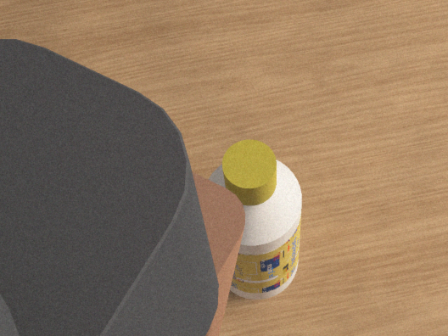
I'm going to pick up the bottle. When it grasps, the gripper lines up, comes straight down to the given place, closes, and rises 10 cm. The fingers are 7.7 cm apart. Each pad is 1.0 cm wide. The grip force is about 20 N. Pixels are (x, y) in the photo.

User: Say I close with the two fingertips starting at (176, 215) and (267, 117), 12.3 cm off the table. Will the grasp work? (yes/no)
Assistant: no
